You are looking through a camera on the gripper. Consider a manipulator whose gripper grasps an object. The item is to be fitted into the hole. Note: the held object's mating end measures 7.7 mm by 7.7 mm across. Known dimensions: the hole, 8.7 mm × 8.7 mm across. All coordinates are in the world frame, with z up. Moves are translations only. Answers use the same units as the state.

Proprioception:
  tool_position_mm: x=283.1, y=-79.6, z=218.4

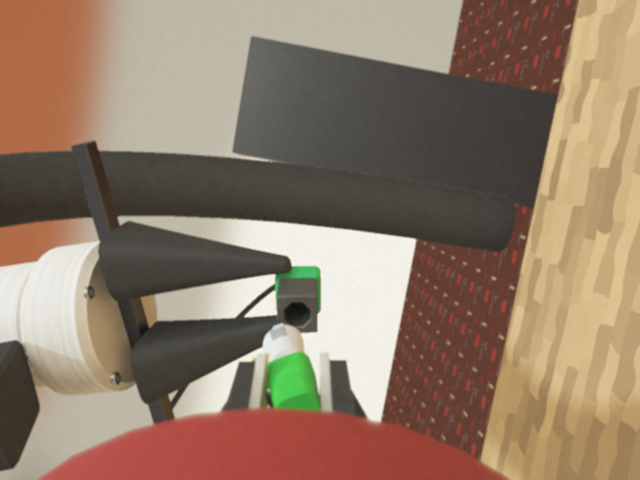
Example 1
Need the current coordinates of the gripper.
x=283.1, y=-79.6, z=218.4
